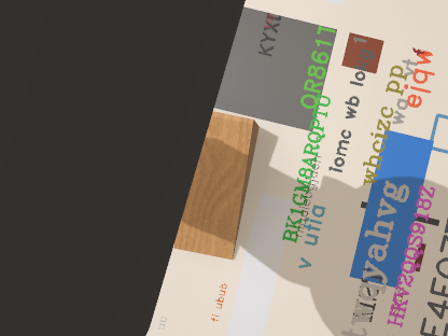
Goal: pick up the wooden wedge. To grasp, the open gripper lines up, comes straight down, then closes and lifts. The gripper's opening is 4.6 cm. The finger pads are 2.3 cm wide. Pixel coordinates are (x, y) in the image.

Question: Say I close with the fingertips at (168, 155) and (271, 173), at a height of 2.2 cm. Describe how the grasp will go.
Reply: It's held firmly, and lifts cleanly.
